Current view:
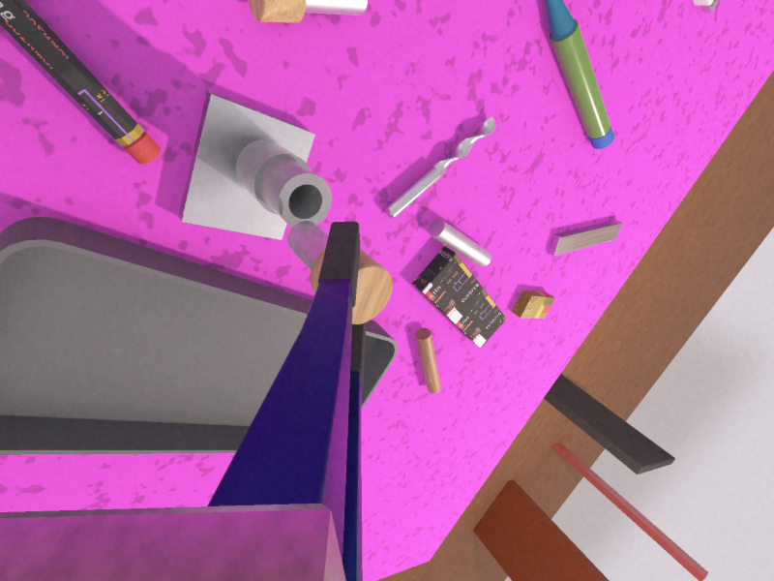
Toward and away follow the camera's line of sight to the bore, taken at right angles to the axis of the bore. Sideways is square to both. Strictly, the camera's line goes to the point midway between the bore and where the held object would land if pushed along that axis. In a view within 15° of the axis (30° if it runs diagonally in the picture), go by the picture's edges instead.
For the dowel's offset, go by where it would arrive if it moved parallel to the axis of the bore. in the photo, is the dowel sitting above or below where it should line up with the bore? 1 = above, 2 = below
2

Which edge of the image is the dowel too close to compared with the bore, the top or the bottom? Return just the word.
bottom
